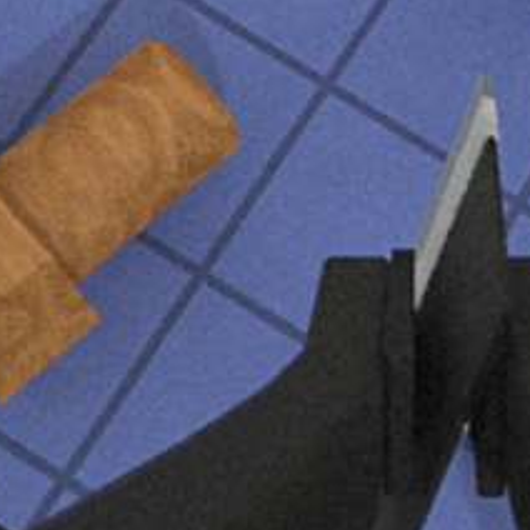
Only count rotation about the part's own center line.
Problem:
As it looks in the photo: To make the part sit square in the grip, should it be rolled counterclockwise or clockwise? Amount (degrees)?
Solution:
counterclockwise, 19.5°
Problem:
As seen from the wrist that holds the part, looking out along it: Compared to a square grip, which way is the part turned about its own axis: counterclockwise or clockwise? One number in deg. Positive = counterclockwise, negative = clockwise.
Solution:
-19.5
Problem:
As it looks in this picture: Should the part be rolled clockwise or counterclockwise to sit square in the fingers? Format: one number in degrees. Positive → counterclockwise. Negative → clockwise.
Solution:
19.5
